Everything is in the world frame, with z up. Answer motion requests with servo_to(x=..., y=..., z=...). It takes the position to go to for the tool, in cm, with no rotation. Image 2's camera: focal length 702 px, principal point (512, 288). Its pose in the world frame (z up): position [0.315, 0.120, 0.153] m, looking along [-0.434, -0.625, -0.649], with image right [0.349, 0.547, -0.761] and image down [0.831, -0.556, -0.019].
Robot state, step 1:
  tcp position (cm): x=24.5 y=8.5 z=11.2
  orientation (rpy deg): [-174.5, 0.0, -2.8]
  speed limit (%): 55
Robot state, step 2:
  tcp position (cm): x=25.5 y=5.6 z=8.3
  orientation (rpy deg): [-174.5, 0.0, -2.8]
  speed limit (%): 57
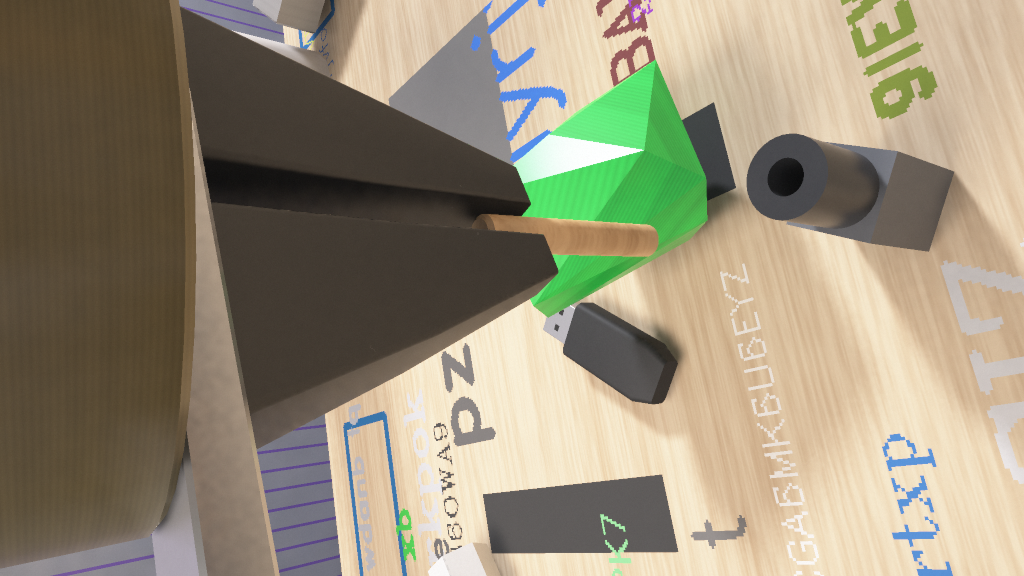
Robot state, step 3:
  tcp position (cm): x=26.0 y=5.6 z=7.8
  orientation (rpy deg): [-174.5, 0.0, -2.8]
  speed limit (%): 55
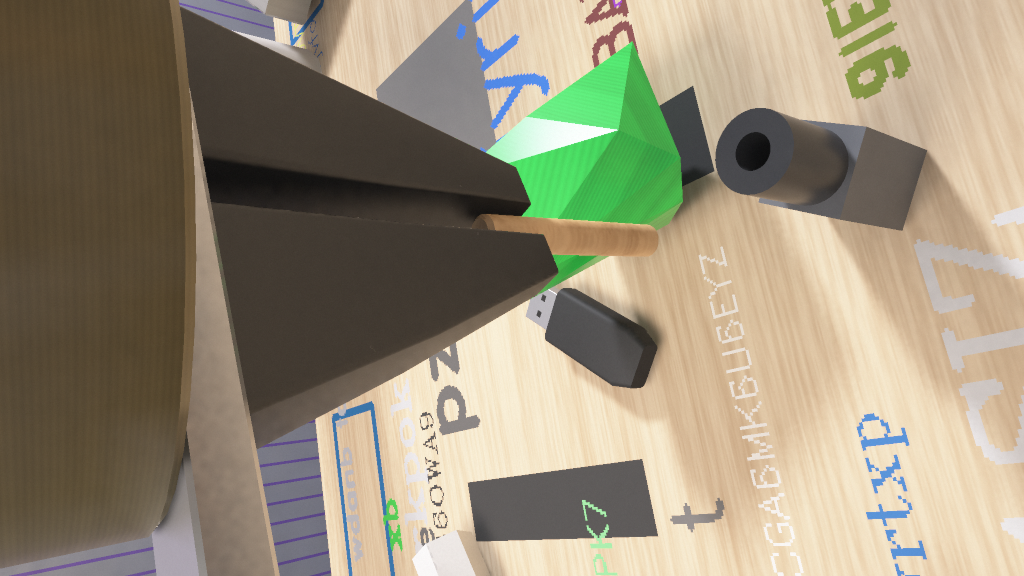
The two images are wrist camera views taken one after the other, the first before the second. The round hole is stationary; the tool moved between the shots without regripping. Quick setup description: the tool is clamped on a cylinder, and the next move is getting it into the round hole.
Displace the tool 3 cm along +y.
servo_to(x=26.0, y=8.6, z=7.8)
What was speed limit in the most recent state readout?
55%
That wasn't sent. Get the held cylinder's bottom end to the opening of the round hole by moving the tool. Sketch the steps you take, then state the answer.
Now at x=26.0 y=5.6 z=7.8
Move by x=0.0 y=2.5 z=0.0
x: 26.0 + 0.0 = 26.0
y: 5.6 + 2.5 = 8.1
z: 7.8 + 0.0 = 7.8
So: servo_to(x=26.0, y=8.1, z=7.8)
